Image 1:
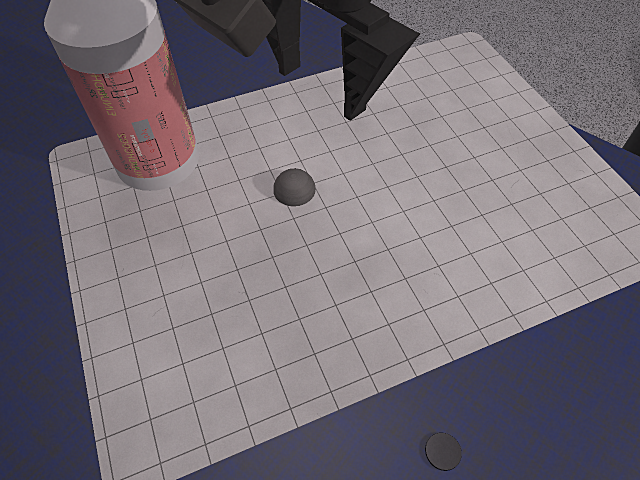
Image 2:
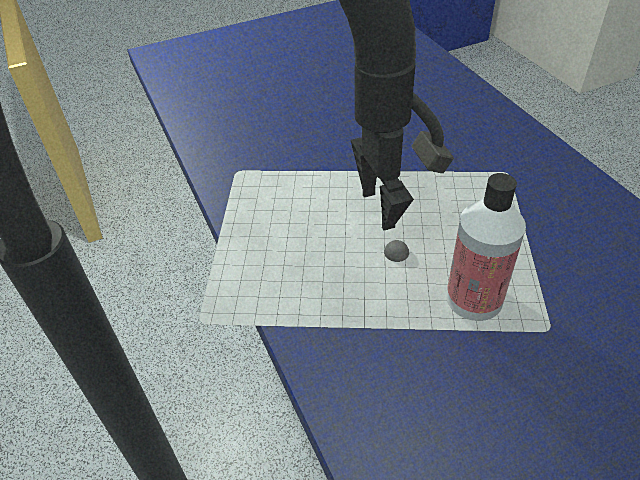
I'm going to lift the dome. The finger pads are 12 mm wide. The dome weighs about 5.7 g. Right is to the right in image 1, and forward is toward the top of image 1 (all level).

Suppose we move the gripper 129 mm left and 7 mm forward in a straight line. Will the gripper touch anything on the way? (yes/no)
yes
